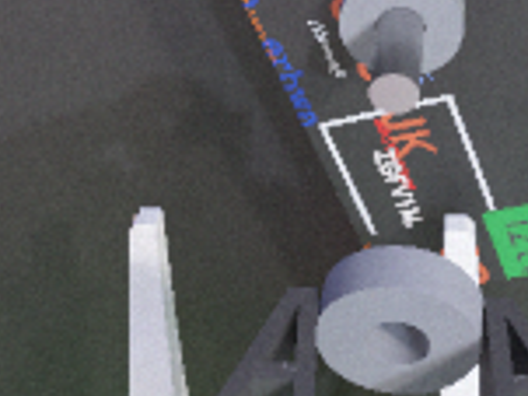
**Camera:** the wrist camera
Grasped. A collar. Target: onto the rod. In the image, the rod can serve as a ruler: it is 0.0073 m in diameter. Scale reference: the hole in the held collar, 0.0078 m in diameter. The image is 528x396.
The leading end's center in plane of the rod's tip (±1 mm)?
No
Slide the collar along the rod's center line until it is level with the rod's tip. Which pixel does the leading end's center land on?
(420, 82)
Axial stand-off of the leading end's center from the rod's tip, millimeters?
41.7 mm
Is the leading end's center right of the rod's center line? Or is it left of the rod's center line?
Right
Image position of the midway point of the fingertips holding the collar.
(399, 310)
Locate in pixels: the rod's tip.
(394, 94)
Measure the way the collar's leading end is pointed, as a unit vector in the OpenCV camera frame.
[0.14, -0.73, 0.67]
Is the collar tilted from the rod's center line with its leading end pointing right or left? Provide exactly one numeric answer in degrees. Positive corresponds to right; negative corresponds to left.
2
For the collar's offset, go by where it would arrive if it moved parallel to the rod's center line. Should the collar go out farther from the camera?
Yes
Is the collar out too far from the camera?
No
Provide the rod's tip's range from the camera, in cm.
18.3 cm
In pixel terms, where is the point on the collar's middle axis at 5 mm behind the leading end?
(398, 332)
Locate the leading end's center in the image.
(403, 300)
